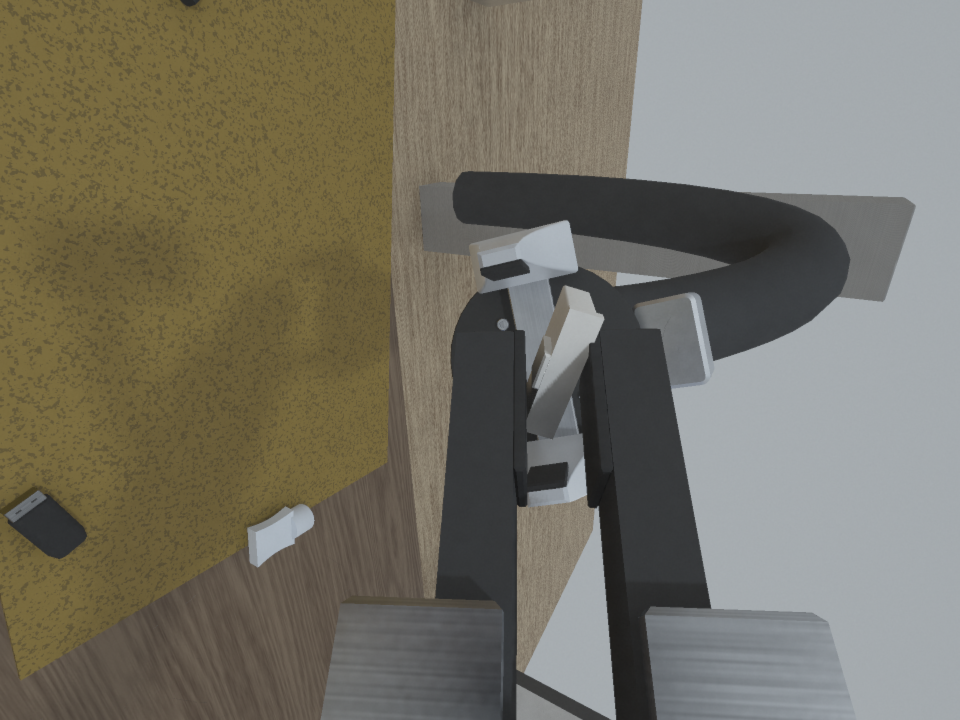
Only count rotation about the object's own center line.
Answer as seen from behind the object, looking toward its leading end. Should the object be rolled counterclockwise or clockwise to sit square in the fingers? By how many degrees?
counterclockwise, 19°
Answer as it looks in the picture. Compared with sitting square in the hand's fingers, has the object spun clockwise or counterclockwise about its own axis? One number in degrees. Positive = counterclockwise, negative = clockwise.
-19
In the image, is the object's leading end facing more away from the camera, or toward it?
away
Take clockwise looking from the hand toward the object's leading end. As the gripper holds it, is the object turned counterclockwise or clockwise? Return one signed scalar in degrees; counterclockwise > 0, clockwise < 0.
-19
